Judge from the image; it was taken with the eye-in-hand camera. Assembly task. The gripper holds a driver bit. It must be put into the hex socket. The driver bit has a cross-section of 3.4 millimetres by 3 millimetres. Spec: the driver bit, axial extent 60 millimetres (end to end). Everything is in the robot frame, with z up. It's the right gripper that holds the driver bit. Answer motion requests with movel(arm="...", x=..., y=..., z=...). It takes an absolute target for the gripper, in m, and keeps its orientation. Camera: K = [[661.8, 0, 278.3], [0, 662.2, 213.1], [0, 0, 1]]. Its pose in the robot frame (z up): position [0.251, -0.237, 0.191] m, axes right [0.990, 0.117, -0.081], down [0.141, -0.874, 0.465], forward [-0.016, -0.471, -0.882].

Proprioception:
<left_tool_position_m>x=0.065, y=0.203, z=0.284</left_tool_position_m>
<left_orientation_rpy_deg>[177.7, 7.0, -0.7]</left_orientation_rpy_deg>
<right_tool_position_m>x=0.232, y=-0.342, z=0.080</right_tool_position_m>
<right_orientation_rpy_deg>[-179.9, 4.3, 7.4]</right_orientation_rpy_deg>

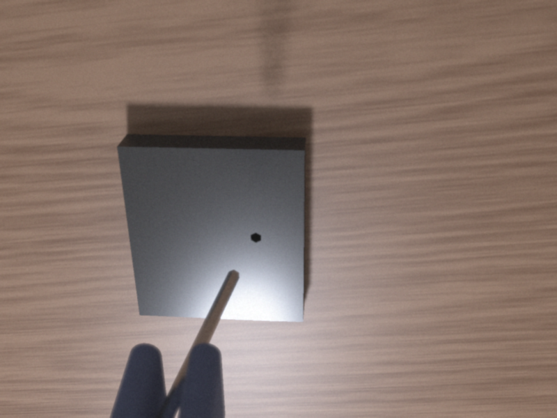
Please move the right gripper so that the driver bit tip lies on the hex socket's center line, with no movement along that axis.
movel(arm="right", x=0.235, y=-0.348, z=0.080)

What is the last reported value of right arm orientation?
[-179.9, 4.3, 7.4]
